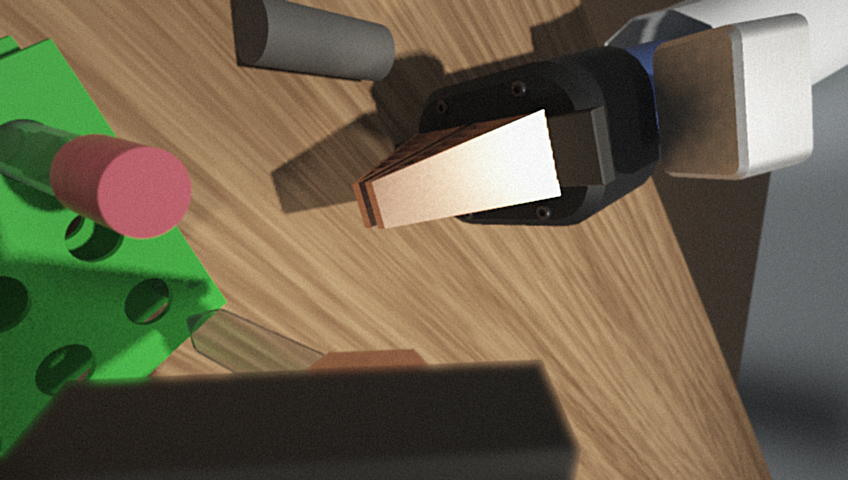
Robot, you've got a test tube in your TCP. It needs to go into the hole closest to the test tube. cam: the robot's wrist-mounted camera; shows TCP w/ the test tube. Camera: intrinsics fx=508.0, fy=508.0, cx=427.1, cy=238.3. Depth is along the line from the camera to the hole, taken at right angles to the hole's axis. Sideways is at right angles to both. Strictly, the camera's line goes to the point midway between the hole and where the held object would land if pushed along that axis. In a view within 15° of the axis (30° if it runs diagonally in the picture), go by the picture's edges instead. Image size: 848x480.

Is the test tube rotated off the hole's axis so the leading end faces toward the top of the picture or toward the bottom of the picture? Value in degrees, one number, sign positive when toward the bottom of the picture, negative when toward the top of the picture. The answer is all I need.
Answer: 1
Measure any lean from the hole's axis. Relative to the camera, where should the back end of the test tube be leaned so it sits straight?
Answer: Away from the camera
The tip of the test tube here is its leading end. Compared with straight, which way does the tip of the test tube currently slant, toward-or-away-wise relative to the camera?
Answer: Away from the camera
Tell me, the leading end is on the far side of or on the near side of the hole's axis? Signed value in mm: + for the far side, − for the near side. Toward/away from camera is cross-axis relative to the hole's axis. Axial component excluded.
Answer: 5.3
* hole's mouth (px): [149, 301]
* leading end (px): [191, 320]
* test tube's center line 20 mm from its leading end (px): [246, 348]
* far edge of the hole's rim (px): [167, 311]
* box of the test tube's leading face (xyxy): [185, 314, 197, 326]
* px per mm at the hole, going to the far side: 4.0
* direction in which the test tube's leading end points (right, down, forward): [-0.80, -0.18, 0.58]
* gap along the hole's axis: 8.3 mm
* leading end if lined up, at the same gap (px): [171, 313]
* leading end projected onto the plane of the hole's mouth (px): [169, 308]
